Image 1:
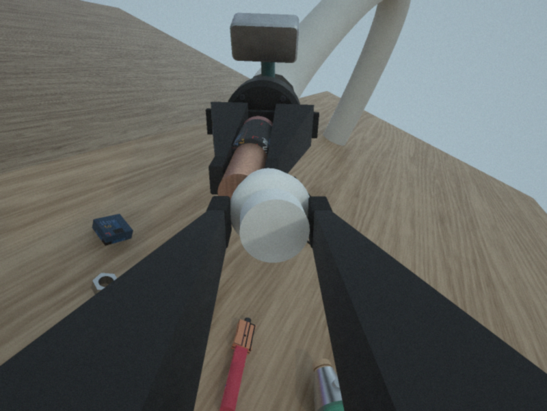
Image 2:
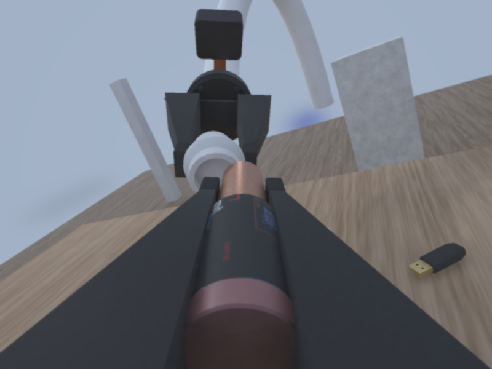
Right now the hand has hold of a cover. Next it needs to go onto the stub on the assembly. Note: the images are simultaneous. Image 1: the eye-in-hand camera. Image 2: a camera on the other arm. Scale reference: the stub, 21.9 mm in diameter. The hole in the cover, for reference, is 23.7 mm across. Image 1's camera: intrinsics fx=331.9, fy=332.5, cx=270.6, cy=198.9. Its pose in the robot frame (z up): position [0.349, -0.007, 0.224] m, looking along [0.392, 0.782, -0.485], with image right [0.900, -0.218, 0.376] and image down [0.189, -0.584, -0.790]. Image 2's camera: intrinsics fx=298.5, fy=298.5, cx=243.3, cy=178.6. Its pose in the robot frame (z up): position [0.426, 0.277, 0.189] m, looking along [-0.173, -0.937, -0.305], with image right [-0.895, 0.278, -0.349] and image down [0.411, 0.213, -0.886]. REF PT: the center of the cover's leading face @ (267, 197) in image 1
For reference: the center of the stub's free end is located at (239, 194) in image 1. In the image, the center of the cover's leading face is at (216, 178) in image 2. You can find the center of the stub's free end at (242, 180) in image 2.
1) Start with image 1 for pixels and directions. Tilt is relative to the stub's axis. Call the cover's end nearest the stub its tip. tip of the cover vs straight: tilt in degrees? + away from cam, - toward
+8°

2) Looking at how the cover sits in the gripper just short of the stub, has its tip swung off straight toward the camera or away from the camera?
Its tip has swung 8° away from the camera.

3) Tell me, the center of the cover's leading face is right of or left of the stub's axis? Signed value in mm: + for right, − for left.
14.0

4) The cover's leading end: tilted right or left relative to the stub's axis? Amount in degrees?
left, 6 degrees

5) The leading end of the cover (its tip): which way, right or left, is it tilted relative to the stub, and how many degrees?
Left, 6°
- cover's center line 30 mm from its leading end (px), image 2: (213, 155)
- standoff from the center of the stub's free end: 2.7 mm
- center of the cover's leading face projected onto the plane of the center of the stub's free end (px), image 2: (215, 179)
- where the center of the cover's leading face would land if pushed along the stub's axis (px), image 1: (268, 195)
